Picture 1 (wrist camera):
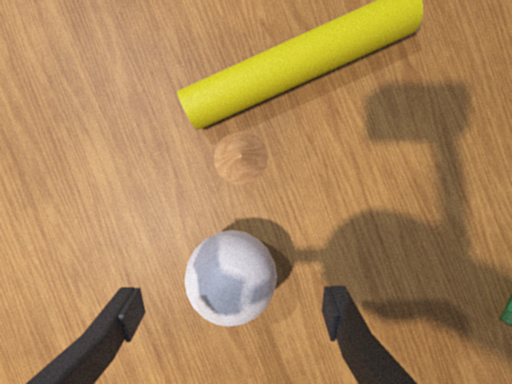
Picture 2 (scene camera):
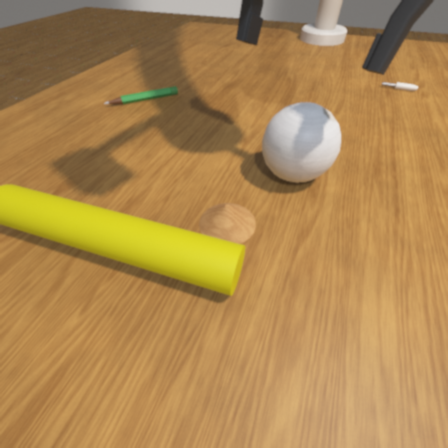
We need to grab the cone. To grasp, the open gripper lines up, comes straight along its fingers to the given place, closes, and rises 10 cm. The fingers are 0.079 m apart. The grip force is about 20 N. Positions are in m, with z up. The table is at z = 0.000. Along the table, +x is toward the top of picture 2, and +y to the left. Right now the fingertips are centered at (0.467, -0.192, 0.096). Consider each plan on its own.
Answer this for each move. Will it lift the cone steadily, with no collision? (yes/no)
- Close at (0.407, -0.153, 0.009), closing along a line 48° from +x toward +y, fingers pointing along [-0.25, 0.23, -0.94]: no
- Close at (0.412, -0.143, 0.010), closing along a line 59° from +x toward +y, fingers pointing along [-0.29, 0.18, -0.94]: no
